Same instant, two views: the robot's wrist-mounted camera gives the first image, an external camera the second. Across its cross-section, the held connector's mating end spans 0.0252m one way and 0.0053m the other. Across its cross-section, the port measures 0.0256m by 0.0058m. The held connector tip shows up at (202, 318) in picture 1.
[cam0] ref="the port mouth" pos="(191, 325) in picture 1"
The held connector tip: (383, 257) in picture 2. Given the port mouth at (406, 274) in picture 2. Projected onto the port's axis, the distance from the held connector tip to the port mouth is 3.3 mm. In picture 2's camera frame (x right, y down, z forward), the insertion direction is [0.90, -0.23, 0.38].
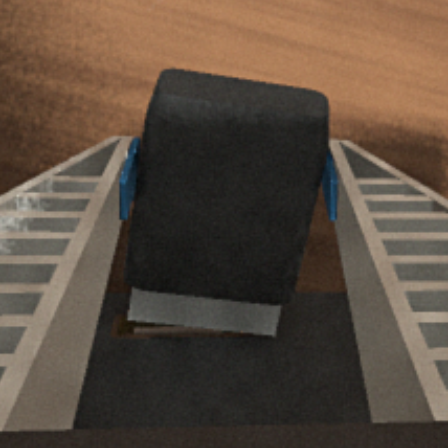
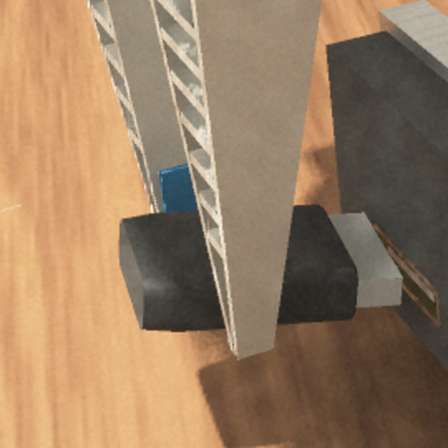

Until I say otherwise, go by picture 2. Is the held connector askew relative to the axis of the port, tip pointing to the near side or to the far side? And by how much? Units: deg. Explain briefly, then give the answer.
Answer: If it were straight, the held connector would be seen about 72° from end-on
It's seen about 74° from end-on
Its tail end leans 74 - 72 = 2° to the far side, so its tip points to the near side
So: Near side, 2 degrees
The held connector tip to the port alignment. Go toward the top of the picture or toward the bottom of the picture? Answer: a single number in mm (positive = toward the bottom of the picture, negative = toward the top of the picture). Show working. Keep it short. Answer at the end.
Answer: Tip at (383, 257), port at (406, 274)
Gap along the axis ≈ 3.3 mm
Pushed straight in, it lands at (400, 252)
Its miss has a component of 22.7 px toward the top of the picture
Scale that way ≈ 5.63 px/mm
Offset = 22.7 / 5.63 = 4.0 mm
So: 4.0
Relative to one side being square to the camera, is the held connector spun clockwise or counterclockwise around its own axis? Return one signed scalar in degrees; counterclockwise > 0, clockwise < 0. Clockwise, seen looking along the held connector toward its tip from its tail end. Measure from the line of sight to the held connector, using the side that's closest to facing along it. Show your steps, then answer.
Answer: Across its tip, its midline runs from (381, 270) to (384, 243)
Square to the camera, that would run from (383, 272) to (382, 242)
So it's rolled about 28° clockwise
So: -28
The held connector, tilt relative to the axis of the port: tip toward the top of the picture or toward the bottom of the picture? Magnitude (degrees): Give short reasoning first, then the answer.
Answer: Tip at (383, 257)
30 mm back along its center line: (215, 267)
If it were straight, that would be at (222, 304)
The difference has a component of 37.1 px toward the top of the picture
At about 5.83 px/mm, that's 37.1 / 5.83 = 6.4 mm
Its tail end leans asin(6.4 / 30) = 12° that way, so its tip points toward the bottom of the picture
So: Down, 12 degrees
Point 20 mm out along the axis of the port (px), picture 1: (192, 222)
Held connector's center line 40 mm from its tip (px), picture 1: (240, 117)
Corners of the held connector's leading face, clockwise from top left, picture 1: (131, 300), (273, 316), (274, 336), (127, 321)
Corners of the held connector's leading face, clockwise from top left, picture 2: (365, 212), (404, 277), (401, 304), (363, 238)
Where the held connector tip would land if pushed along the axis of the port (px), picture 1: (202, 335)
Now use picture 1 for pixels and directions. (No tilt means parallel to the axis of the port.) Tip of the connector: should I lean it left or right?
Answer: Right.
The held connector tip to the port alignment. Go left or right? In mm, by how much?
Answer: Left, 1.9 mm
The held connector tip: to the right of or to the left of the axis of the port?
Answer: Right
